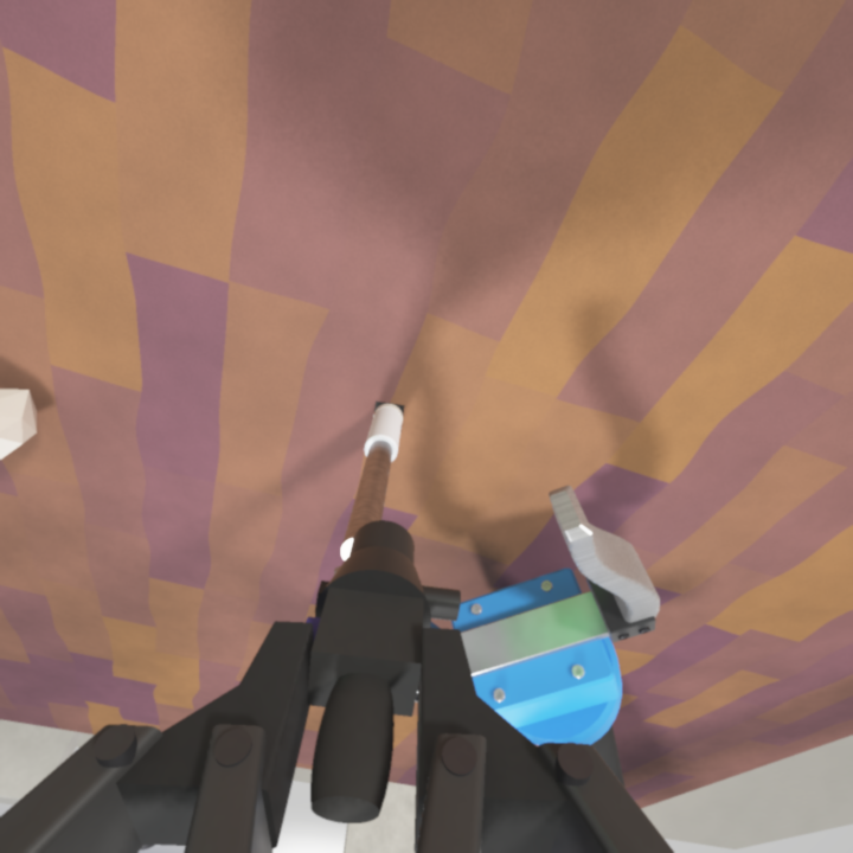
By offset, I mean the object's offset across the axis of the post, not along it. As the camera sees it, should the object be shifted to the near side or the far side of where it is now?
the far side
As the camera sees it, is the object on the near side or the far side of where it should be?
the near side
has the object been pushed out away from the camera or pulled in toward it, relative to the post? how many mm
pulled in toward the camera, 3.9 mm
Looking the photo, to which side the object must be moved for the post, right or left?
Left
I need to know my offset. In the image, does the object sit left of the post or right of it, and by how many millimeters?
Right of it, 5.7 mm
